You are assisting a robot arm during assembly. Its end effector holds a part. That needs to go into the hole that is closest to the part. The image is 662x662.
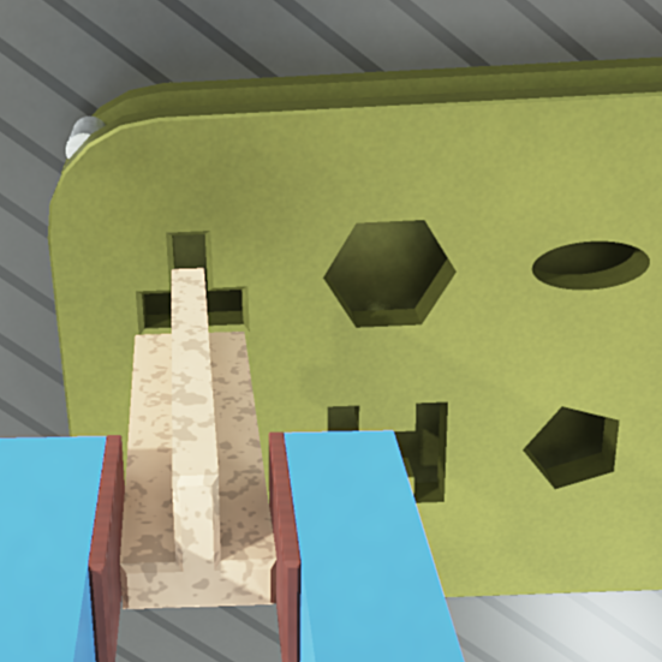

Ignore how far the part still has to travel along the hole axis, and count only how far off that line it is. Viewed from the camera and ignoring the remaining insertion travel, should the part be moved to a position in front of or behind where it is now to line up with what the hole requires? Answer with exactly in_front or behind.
behind
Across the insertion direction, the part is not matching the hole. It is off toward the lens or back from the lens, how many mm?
Toward the lens, 3 mm.
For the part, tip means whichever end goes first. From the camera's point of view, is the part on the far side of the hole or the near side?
The near side
